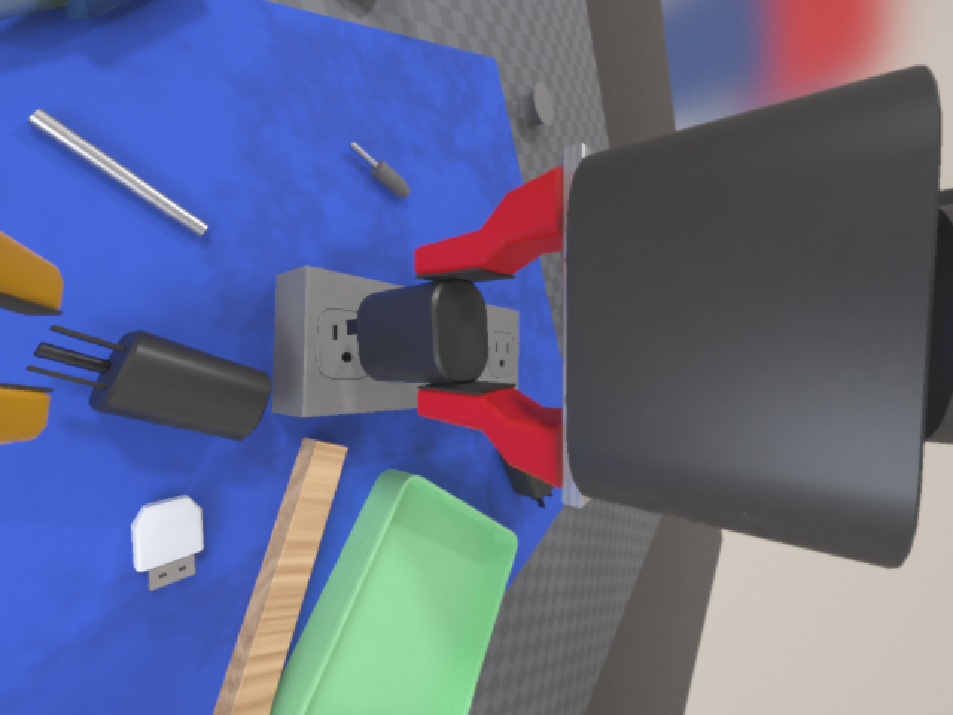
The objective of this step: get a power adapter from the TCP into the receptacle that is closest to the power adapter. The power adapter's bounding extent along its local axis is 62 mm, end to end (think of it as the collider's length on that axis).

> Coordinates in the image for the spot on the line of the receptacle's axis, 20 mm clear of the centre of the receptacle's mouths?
(373, 342)

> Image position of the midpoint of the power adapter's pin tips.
(361, 339)

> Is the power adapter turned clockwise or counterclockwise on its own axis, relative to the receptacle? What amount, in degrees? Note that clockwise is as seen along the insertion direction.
Counterclockwise, 5°

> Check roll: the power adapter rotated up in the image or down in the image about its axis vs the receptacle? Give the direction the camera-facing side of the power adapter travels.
Down

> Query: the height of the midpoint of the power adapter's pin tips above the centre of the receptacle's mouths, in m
0.011 m

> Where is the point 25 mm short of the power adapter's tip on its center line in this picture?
(397, 336)

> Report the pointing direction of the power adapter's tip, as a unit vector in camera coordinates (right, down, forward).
[-0.76, 0.02, 0.65]

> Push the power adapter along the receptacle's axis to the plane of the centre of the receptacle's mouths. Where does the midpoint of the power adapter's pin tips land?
(347, 340)

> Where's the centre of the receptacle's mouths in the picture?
(347, 344)
